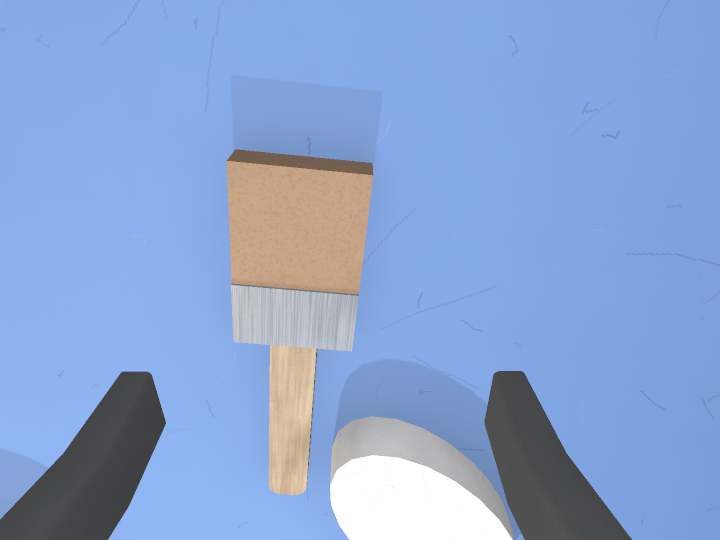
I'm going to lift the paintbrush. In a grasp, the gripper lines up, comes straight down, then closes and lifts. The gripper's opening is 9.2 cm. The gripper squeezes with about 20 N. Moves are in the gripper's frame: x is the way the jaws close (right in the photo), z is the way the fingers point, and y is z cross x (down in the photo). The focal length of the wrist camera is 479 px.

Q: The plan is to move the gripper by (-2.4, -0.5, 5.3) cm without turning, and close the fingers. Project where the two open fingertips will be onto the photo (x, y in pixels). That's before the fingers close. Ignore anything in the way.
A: (142, 282) and (391, 282)

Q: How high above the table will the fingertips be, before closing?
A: 0.6 cm

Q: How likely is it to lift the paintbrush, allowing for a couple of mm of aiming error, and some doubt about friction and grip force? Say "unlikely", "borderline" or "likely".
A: likely
